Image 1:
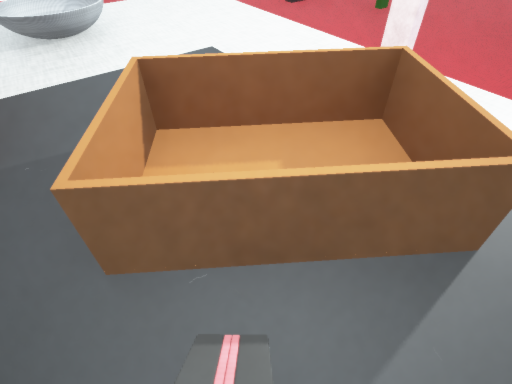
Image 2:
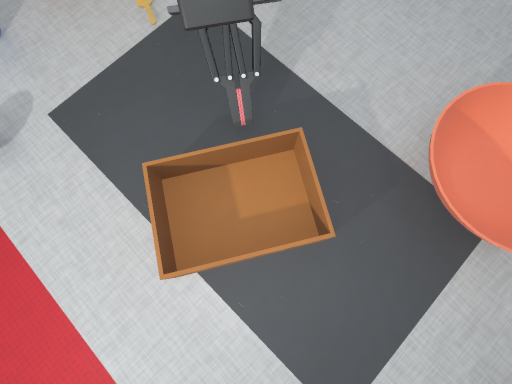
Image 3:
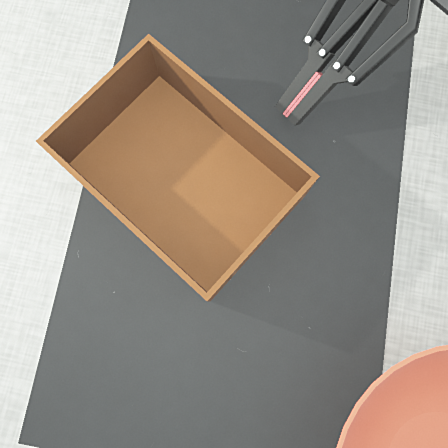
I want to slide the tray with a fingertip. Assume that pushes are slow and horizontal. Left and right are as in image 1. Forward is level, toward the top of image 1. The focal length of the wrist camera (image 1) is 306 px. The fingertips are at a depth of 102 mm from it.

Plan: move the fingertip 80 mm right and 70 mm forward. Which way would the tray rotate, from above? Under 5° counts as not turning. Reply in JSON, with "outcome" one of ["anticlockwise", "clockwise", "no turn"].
{"outcome": "anticlockwise"}

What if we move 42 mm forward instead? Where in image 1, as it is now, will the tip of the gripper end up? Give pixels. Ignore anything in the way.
(237, 249)
